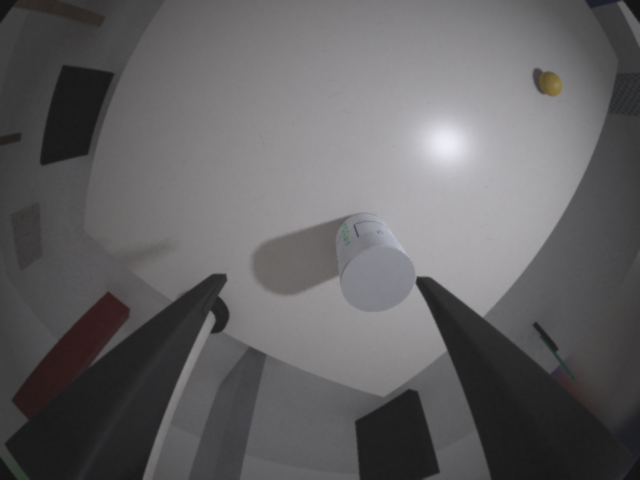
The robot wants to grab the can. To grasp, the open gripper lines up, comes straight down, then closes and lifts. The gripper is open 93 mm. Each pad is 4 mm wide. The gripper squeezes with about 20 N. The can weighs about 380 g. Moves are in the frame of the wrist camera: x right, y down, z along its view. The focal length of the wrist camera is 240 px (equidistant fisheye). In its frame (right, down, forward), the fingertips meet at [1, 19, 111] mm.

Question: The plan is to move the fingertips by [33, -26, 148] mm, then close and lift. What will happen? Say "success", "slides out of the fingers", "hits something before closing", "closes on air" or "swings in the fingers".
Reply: hits something before closing

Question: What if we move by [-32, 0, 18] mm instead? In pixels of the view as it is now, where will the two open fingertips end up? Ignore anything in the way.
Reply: [189, 270] and [347, 276]

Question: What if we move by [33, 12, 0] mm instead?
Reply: [292, 303] and [467, 298]
